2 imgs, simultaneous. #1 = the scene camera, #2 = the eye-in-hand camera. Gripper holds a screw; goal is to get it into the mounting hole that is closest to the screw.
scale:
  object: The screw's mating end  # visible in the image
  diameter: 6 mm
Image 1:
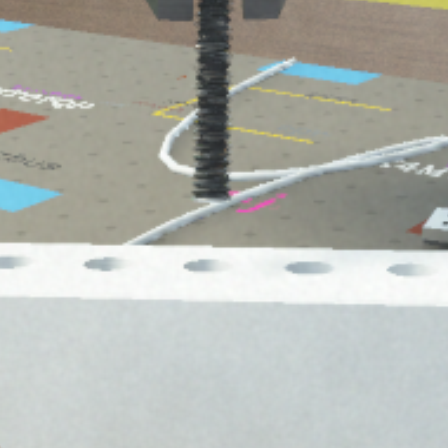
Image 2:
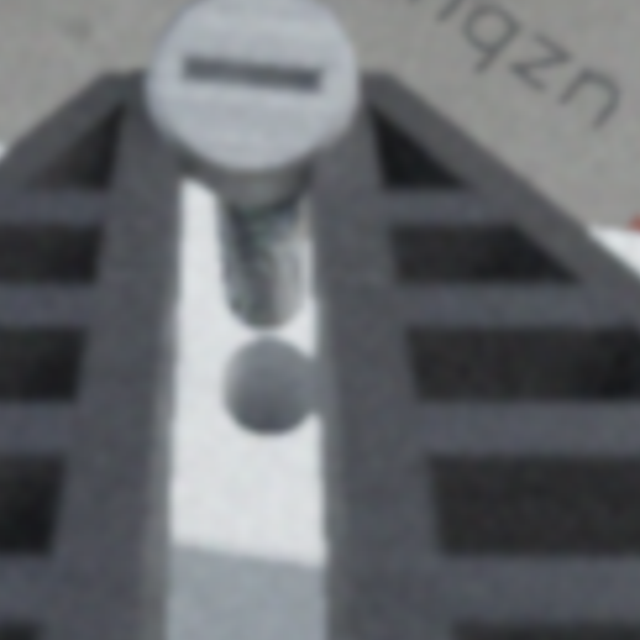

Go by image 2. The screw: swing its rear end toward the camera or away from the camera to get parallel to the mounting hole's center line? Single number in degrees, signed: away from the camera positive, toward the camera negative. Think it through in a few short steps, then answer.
Tip at (265, 292)
30 mm back along its center line: (256, 145)
If it were straight, that would be at (268, 88)
The difference has a component of 56.3 px toward the camera
At about 15.63 px/mm, that's 56.3 / 15.63 = 3.6 mm
Its rear end leans asin(3.6 / 30) = 7° that way, so its tip points away from the camera
=> 7
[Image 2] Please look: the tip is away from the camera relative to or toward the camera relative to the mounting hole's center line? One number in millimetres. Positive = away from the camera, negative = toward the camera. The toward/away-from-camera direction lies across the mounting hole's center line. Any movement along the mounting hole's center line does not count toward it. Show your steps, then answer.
Image 2: tip at (265, 292), mounting hole at (269, 386)
Image 1: tip at (211, 200), mounting hole at (208, 266)
Let g be the gap along the axis, d the offset away from image 2's camera, and s the offset to the right in image 2
s ≈ -0.4 mm
In image 2 it looks 6.1 mm out along the axis: 0.35 g + 0.94 d = 6.1
In image 1 it looks 9.3 mm out along the axis: 0.96 g - 0.27 d - 0.01 s = 9.3
Solving: g = 10.4 mm, d = 2.6 mm
=> 2.6
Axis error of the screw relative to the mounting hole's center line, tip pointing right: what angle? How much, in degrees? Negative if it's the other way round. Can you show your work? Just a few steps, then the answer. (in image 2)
Tip at (265, 292)
30 mm back along its center line: (256, 145)
If it were straight, that would be at (268, 88)
The difference has a component of 11.3 px left
At about 16.91 px/mm, that's 11.3 / 16.91 = 0.7 mm
Its rear end leans asin(0.7 / 30) = 1° that way, so its tip points right
=> 1
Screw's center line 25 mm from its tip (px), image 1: (213, 21)
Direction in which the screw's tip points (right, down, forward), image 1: [-0.01, 0.98, 0.21]
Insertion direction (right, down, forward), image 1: [0.01, 0.94, 0.33]
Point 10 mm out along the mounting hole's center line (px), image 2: (270, 332)
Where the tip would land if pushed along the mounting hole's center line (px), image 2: (264, 350)
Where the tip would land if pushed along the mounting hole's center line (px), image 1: (211, 270)
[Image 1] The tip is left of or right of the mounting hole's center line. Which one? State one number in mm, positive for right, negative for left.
0.5
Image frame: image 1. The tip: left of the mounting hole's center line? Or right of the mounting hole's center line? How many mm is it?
Right, 0.5 mm
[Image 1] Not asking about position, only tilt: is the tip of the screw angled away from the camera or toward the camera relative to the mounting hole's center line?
Toward
